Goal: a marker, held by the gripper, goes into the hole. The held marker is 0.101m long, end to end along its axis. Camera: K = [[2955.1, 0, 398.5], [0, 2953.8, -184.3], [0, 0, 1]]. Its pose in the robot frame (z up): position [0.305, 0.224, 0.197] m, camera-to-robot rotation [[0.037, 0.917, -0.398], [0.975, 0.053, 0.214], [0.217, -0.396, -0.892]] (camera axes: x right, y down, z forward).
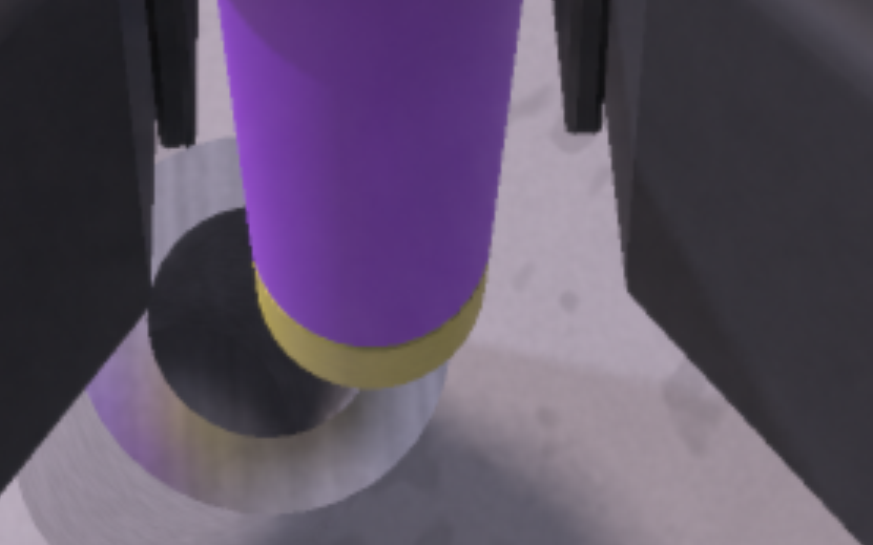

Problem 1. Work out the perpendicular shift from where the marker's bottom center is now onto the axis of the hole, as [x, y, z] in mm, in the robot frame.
[-0.4, -3.9, 0.0]
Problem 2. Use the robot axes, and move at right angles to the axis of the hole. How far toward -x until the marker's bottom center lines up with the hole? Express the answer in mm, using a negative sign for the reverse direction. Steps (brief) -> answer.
Move to the right ≈ -4.0 mm, along [0.04, 1.00, 0.00]
Move toward the bottom of the picture ≈ -0.3 mm, along [1.00, -0.04, 0.00]
x: -4.0 × 0.04 + -0.3 × 1.0 = -0.5 mm
Final answer: 0.5
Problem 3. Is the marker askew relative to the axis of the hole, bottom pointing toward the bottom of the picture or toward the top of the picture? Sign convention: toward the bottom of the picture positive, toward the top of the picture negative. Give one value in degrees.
0
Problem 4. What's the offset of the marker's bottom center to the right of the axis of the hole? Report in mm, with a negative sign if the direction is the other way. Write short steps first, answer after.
Bottom at (371, 280), hole at (264, 320)
Gap along the axis ≈ 10.7 mm
Pushed straight in, it lands at (332, 328)
Its miss has a component of 68.1 px to the right
Scale that way ≈ 17.22 px/mm
Offset = 68.1 / 17.22 = 4.0 mm
Final answer: 4.0
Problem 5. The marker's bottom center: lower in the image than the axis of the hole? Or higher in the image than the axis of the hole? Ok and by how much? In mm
Lower, 0.3 mm
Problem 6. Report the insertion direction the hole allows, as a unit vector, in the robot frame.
[0.00, 0.00, -1.00]
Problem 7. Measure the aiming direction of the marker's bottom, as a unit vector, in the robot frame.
[0.01, 0.21, -0.98]
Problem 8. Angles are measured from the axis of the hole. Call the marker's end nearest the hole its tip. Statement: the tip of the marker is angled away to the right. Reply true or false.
true
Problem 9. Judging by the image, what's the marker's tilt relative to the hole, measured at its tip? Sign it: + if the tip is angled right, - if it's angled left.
12°
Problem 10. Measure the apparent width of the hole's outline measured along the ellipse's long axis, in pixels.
236 px
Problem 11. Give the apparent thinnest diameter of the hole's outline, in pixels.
226 px
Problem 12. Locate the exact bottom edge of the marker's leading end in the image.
(370, 374)
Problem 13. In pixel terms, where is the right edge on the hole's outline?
(379, 326)
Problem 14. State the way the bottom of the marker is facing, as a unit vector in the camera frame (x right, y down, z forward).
[-0.01, 0.41, 0.91]
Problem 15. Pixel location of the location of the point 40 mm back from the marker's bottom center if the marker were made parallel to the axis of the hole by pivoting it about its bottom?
(569, 36)
